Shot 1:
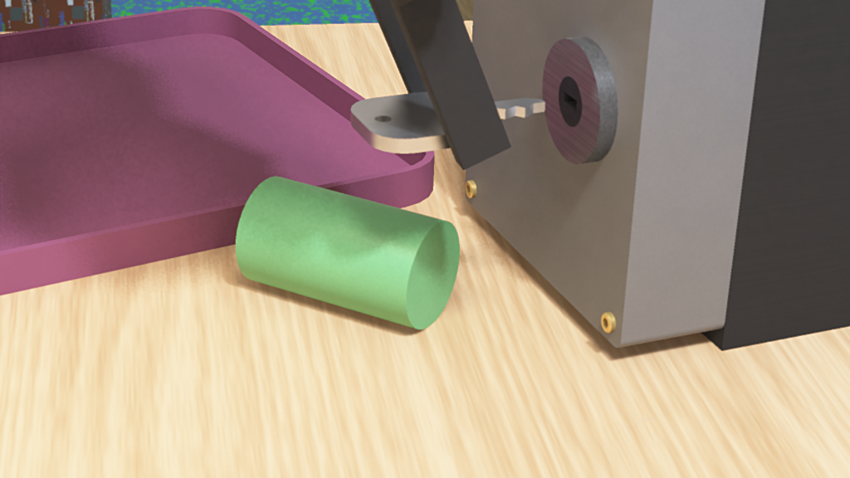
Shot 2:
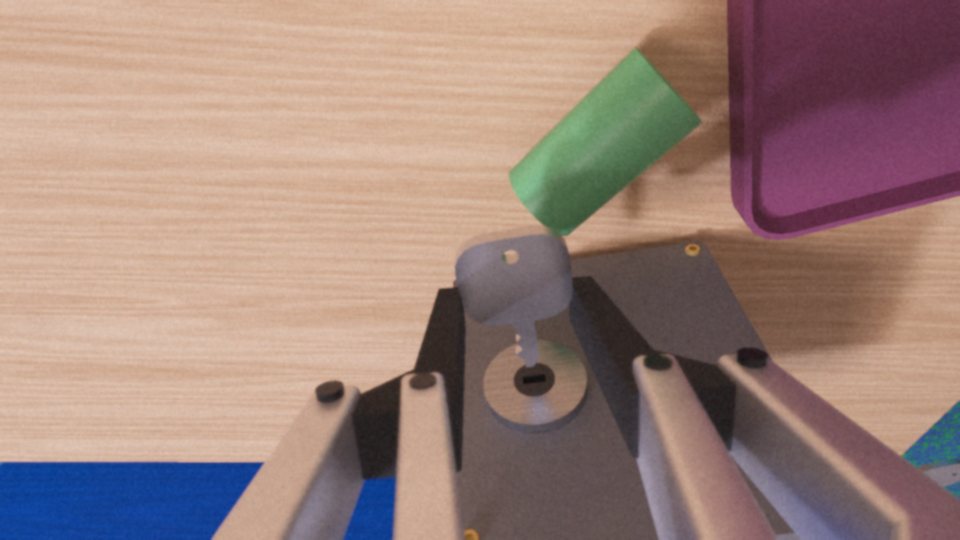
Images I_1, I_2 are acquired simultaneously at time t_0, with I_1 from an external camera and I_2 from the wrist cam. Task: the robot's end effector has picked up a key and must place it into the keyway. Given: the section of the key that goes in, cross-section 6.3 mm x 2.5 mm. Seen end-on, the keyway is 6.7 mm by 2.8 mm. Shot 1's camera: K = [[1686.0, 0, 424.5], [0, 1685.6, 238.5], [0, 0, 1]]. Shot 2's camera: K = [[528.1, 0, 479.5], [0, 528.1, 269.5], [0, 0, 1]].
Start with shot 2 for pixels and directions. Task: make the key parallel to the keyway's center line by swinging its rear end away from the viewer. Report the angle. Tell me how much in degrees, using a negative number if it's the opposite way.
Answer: -0.2
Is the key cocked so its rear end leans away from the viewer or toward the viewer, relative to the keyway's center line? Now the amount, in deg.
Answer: Away, 0.2°
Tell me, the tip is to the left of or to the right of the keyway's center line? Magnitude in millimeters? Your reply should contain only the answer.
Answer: Left, 0.6 mm
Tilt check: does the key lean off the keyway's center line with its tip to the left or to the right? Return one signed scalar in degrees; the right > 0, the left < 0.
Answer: -0.5
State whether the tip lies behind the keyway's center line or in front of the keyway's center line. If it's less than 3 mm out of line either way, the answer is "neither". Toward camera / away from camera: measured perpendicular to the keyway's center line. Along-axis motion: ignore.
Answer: neither
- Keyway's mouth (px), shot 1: (570, 101)
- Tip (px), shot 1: (543, 105)
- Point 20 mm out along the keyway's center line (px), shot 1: (494, 111)
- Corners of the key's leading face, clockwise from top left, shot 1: (541, 99), (545, 101), (544, 111), (541, 108)
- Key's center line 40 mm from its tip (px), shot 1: (386, 125)
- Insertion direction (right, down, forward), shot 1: [0.92, -0.14, 0.36]
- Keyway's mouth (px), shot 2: (534, 379)
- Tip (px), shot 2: (529, 363)
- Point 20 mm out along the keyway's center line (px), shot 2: (525, 333)
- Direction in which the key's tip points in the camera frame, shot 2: [0.17, 0.75, 0.64]
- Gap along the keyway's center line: 7.6 mm
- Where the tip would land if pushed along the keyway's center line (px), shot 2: (532, 379)
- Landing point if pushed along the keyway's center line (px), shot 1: (571, 101)
